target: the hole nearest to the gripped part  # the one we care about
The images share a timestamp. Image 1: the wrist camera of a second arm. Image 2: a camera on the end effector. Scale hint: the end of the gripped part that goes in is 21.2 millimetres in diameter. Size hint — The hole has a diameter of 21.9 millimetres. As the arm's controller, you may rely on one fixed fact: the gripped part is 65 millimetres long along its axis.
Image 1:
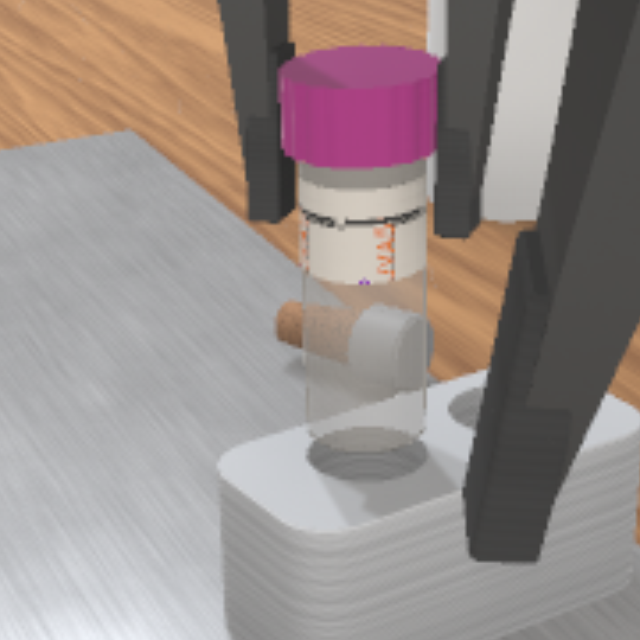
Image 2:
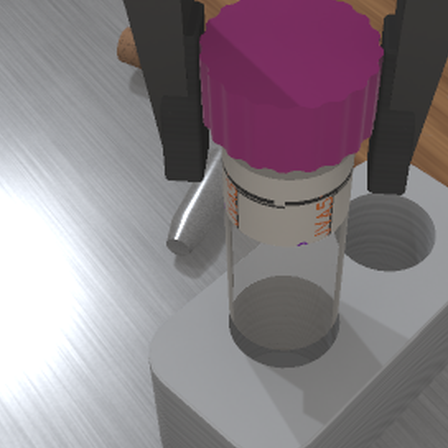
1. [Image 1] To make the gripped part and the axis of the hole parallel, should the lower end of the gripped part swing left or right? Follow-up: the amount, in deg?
left, 1 degree
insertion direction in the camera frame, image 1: [0.05, 0.86, 0.50]
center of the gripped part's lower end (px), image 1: (366, 429)
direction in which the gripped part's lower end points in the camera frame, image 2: [-0.05, 0.66, 0.75]
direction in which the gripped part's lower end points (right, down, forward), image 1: [0.06, 0.86, 0.50]
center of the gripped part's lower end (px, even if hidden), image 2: (283, 306)
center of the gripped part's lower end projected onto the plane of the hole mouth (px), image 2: (283, 319)

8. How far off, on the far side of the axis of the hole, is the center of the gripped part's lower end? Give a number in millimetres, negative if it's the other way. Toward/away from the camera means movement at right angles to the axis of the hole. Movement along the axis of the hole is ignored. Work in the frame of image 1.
0.1

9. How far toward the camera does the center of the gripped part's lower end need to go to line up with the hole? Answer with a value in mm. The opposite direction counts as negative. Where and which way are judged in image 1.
0.1
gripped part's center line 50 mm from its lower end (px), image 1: (362, 157)
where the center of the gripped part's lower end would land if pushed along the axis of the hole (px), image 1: (366, 453)
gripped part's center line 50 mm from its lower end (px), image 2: (289, 121)
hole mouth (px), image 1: (367, 453)
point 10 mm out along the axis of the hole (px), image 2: (285, 290)
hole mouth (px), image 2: (284, 320)
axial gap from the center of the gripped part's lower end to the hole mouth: 4.7 mm
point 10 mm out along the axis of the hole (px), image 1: (367, 403)

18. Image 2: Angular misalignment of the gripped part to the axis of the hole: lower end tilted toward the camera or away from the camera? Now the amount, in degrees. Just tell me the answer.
0 degrees

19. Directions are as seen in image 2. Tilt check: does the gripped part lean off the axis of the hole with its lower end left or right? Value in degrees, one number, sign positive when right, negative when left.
0

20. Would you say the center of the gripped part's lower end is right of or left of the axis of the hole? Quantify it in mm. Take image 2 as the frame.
left, 0.2 mm
